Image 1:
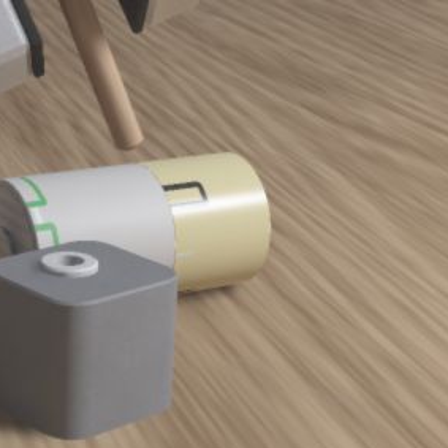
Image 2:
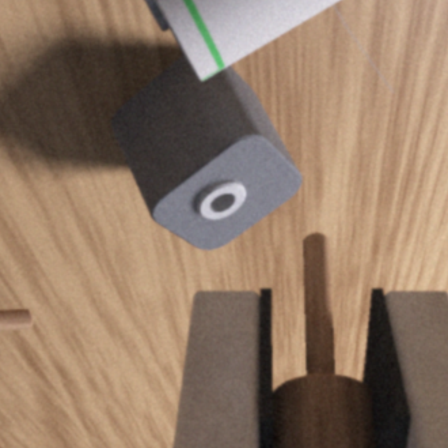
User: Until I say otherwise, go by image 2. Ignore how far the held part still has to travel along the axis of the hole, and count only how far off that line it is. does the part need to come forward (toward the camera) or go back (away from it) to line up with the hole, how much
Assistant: back, 2.1 mm
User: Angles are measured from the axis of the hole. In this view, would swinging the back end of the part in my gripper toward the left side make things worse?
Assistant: Yes
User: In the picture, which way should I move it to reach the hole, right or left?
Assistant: left
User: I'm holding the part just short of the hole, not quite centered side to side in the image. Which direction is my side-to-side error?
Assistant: Rightward.
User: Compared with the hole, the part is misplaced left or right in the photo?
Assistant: Right
